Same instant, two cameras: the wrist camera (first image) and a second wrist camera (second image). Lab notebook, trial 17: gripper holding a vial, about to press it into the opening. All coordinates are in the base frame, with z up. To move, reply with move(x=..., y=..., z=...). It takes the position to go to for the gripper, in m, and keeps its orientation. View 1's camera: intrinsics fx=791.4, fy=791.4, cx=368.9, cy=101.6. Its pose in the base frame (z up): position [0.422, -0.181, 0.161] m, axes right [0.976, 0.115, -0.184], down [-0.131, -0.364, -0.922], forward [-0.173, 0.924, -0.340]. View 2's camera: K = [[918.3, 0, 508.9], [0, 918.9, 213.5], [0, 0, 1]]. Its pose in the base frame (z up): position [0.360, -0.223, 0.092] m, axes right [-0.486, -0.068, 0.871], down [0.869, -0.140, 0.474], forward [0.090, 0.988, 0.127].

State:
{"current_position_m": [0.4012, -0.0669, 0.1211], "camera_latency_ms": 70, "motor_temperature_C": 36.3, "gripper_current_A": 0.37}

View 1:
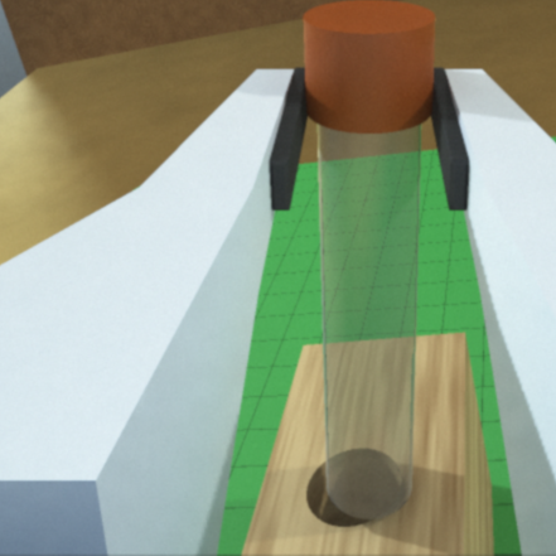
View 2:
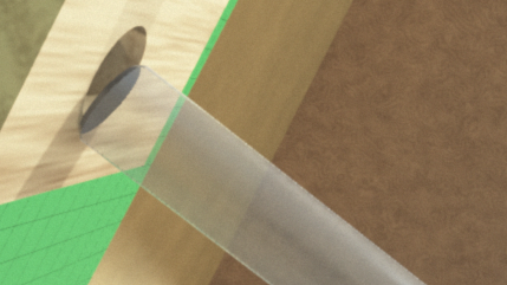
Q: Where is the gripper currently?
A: [0.4012, -0.0669, 0.1211]

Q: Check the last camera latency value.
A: 70 ms

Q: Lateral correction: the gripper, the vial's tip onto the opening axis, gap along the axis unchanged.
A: move(x=0.3977, y=-0.0650, z=0.1211)
